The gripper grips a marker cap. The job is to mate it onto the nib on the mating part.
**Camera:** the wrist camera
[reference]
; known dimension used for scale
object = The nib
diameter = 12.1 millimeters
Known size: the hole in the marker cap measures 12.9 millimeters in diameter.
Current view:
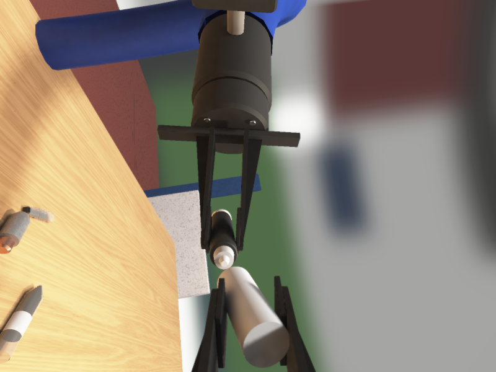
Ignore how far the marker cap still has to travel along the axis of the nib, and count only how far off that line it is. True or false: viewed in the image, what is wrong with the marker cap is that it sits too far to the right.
True

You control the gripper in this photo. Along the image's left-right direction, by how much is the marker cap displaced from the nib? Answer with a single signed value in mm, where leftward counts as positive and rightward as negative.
-3.9 mm

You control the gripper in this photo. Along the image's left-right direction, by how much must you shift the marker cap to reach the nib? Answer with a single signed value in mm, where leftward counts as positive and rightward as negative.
+3.9 mm

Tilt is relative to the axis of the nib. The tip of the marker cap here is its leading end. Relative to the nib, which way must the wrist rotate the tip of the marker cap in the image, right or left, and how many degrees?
Right, 9 degrees
